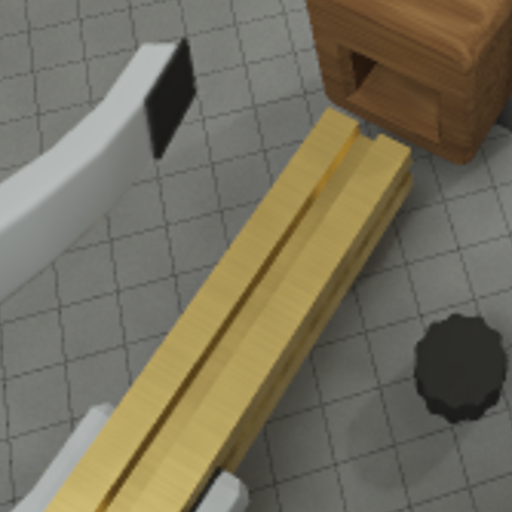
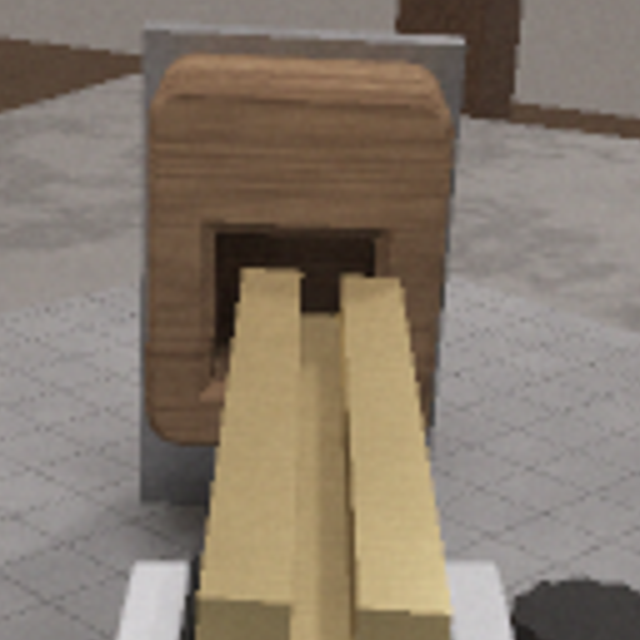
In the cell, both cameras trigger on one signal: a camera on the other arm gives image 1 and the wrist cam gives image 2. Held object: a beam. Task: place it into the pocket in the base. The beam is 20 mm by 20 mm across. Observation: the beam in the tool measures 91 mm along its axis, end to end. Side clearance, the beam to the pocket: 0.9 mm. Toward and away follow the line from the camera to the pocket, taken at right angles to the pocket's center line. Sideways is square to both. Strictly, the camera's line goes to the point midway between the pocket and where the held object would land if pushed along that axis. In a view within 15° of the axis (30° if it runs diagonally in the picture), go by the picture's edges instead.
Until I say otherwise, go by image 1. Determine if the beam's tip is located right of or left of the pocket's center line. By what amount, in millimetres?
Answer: right, 3 mm
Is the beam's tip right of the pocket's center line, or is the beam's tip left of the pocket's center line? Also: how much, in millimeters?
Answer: right, 3 mm
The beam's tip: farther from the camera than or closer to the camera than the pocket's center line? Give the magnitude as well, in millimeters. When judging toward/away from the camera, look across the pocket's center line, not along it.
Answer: closer, 1 mm
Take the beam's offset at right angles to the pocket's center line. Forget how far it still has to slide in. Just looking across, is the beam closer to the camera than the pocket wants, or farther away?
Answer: closer
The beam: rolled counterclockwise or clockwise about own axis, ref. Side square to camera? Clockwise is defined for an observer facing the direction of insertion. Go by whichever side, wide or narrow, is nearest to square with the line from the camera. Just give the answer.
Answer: counterclockwise
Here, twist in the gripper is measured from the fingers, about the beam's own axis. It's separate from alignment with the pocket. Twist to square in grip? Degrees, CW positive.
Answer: -4°
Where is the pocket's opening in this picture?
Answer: (390, 95)
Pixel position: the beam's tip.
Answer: (371, 148)
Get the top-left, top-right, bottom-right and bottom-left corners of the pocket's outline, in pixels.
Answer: (344, 50), (432, 92), (433, 138), (352, 98)
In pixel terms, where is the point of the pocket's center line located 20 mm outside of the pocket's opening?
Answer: (342, 167)
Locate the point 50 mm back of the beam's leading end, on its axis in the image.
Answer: (236, 352)
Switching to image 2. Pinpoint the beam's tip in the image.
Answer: (315, 347)
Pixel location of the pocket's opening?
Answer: (292, 316)
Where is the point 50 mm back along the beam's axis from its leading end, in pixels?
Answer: (315, 504)
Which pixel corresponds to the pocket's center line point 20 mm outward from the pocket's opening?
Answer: (290, 365)
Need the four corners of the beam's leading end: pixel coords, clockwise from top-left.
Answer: (243, 267), (399, 279), (384, 423), (234, 413)
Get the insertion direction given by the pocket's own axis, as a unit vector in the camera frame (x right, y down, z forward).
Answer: [0.00, -0.44, 0.90]
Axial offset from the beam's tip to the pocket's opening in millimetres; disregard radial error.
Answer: 13 mm
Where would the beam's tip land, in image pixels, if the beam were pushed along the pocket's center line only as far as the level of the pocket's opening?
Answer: (315, 316)
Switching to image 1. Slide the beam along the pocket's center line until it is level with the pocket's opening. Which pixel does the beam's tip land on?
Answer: (402, 101)
